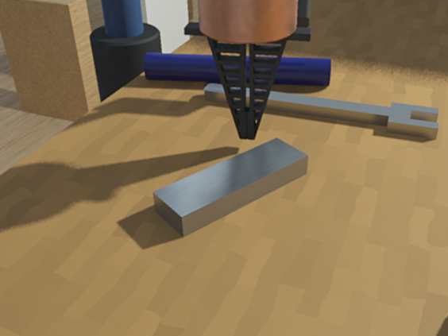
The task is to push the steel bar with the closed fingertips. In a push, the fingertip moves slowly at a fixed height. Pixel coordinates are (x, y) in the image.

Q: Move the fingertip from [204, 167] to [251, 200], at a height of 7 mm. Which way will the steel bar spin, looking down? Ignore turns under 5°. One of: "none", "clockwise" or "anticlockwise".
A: anticlockwise
